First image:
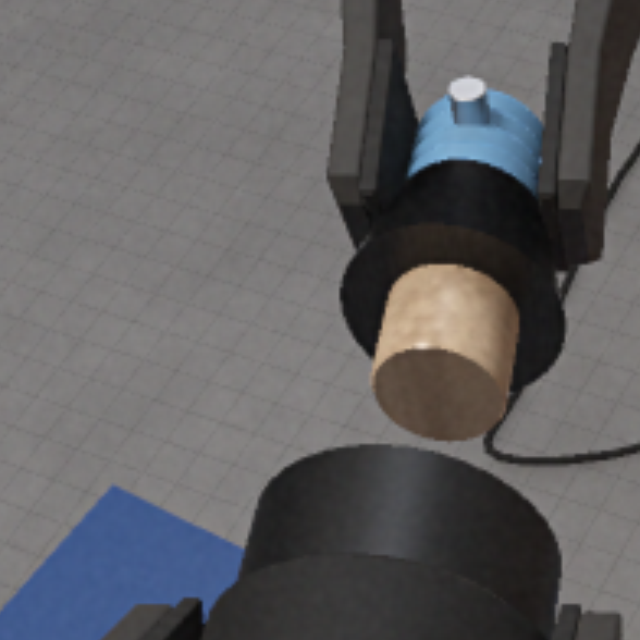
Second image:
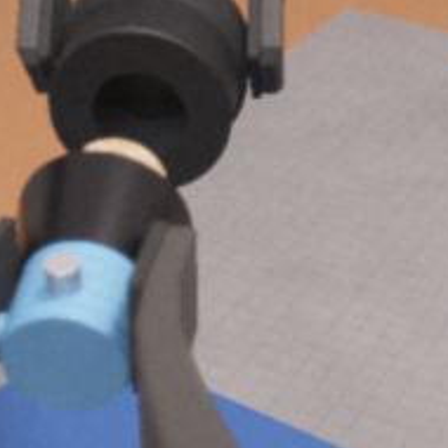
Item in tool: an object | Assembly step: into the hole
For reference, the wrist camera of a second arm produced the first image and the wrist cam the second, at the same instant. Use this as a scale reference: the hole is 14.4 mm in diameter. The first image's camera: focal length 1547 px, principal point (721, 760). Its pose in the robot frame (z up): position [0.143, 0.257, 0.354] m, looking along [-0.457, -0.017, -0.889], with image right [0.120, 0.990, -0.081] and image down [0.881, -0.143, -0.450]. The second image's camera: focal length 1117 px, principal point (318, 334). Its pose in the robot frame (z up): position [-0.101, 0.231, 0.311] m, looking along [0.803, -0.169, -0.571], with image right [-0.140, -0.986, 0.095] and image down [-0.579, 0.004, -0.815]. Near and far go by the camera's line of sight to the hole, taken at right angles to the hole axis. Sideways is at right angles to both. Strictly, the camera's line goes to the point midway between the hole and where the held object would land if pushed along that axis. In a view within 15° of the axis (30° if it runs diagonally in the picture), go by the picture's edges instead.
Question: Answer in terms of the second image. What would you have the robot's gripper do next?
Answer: It's lined up and straight, so push it straight in.
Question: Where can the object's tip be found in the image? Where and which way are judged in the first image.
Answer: (438, 396)
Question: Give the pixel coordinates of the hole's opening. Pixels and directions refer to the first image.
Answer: (410, 547)
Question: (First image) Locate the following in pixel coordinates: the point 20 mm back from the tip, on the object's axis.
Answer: (465, 258)
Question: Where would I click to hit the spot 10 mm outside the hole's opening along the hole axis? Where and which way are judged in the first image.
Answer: (426, 466)
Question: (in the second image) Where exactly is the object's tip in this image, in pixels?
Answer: (119, 179)
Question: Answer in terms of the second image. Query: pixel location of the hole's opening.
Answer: (139, 115)
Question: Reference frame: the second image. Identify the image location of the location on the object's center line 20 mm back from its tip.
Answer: (93, 266)
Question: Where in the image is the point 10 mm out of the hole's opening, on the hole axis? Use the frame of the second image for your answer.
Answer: (129, 149)
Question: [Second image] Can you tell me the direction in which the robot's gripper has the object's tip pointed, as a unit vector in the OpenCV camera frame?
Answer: [0.02, -0.64, 0.76]
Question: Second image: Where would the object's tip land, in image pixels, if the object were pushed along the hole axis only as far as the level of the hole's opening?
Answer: (139, 112)
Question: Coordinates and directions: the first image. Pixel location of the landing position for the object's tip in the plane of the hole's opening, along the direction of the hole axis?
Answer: (409, 544)
